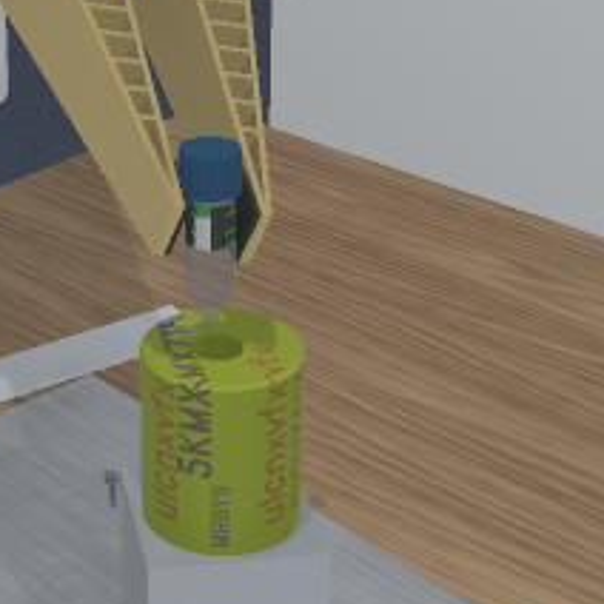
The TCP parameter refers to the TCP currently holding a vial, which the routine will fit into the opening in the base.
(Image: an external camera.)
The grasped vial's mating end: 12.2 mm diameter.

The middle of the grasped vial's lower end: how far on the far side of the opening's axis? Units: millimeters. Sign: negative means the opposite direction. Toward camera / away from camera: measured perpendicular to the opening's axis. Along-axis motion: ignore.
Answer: 3.5
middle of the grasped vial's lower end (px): (209, 323)
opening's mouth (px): (217, 347)
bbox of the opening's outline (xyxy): [191, 334, 244, 360]
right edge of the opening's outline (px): (244, 347)
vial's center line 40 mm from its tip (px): (210, 176)
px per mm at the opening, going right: 4.0
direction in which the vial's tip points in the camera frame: [0.03, 0.93, 0.36]
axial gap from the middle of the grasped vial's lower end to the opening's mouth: 4.8 mm
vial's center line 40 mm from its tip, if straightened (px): (210, 176)
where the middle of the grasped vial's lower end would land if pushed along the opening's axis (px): (209, 340)
